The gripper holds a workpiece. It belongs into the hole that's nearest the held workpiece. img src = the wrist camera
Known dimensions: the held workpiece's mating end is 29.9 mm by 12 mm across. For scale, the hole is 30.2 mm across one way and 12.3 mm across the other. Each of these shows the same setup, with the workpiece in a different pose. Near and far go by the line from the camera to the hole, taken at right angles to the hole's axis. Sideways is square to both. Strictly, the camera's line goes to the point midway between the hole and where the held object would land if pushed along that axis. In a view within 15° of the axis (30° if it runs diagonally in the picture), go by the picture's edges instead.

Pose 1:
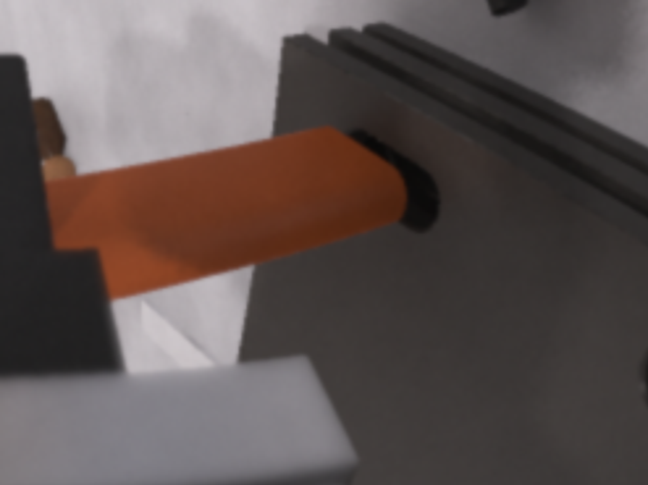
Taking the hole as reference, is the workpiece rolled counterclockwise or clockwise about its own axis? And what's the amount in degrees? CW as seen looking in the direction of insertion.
0 degrees

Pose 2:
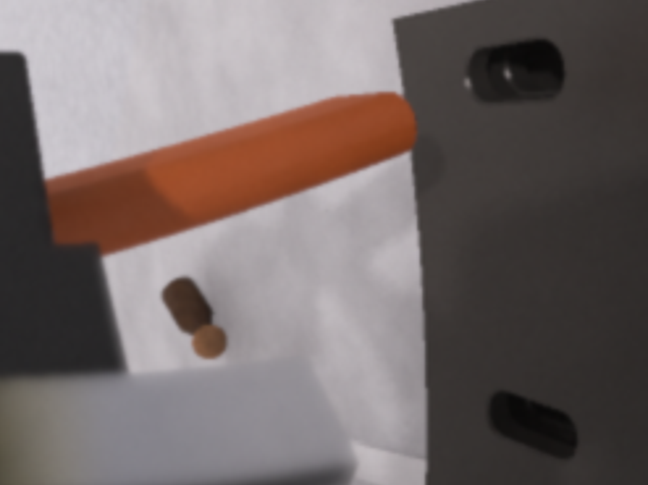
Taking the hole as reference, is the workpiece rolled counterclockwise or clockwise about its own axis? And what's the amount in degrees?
0 degrees

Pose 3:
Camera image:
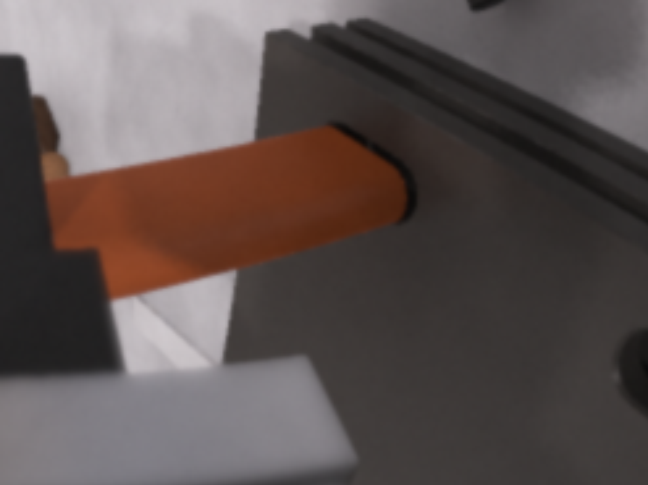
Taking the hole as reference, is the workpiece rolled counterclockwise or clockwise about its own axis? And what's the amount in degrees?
0 degrees

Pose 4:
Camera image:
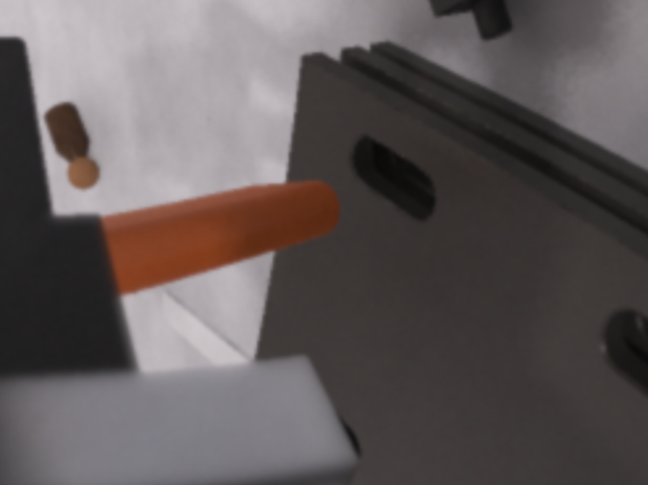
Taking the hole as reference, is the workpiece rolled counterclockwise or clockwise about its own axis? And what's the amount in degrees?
27 degrees counterclockwise

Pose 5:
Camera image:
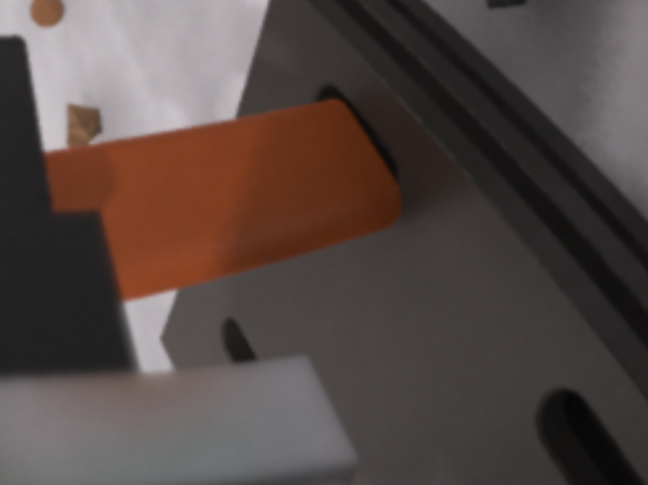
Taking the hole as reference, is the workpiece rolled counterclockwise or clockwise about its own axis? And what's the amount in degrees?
10 degrees clockwise

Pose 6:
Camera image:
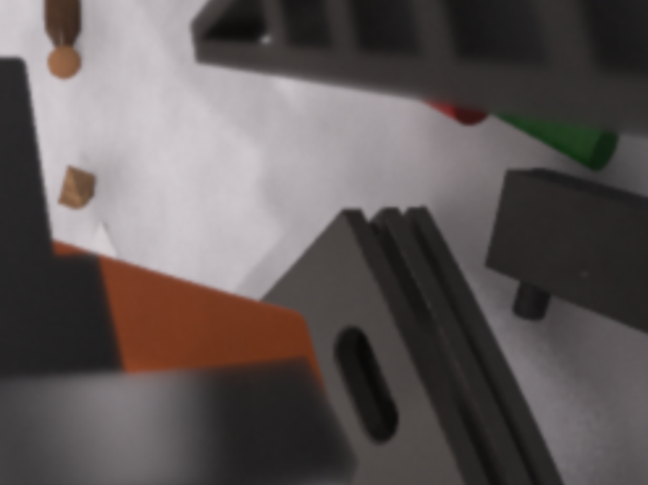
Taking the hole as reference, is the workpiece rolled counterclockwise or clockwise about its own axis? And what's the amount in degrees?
1 degree counterclockwise

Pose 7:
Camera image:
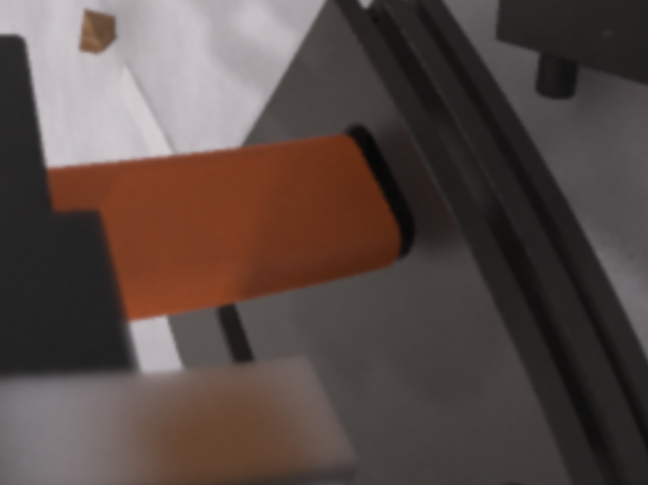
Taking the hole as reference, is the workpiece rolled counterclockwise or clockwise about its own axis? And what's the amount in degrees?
1 degree counterclockwise

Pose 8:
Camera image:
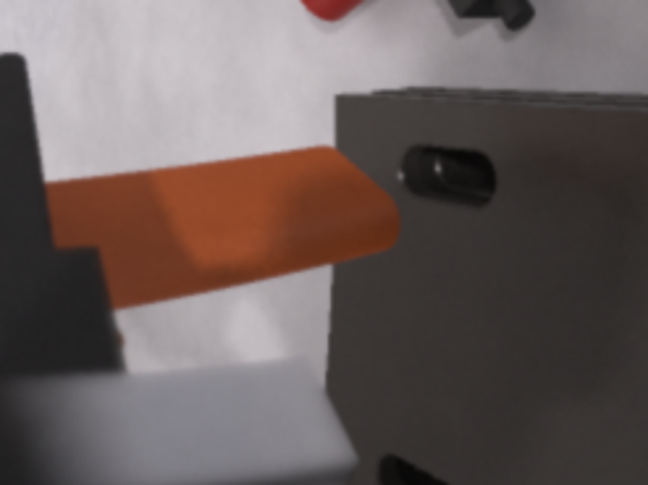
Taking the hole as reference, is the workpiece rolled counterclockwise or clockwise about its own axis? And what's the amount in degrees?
24 degrees clockwise
